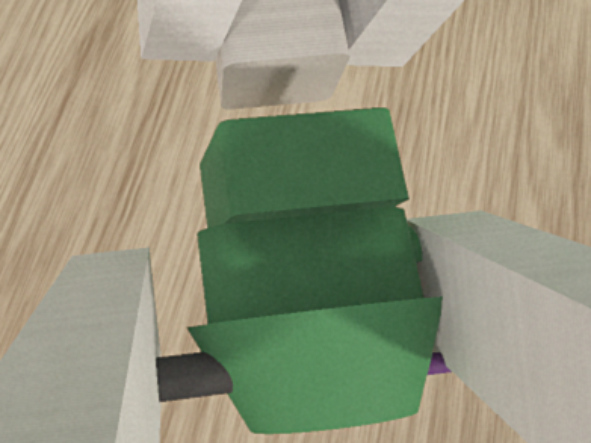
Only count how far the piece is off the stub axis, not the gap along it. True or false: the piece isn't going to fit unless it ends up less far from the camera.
False
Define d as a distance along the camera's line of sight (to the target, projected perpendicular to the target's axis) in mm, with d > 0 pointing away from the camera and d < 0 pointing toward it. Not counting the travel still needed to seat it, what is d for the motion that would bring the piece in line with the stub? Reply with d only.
5.2
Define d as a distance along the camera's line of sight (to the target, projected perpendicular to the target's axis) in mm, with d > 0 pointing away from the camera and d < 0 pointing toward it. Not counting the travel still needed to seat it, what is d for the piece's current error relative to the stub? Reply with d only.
-5.2
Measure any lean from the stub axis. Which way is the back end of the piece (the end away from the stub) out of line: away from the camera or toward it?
Away from the camera
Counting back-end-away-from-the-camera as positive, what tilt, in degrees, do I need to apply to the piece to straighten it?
-3 degrees
